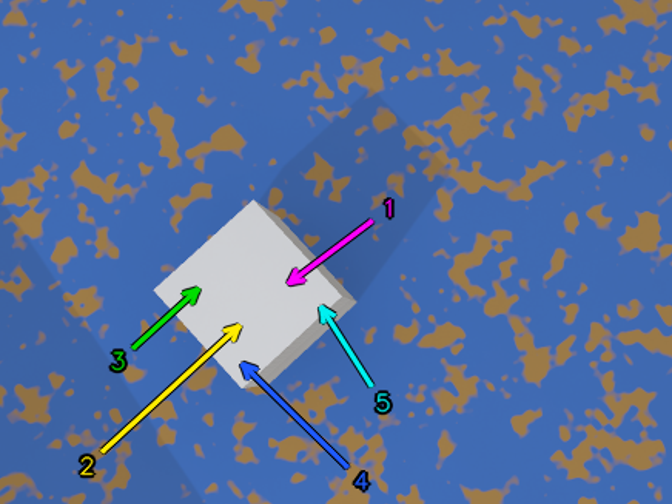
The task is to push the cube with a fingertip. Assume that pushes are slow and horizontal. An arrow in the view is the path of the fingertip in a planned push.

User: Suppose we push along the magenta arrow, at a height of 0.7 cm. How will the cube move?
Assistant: It slides along with almost no turn.
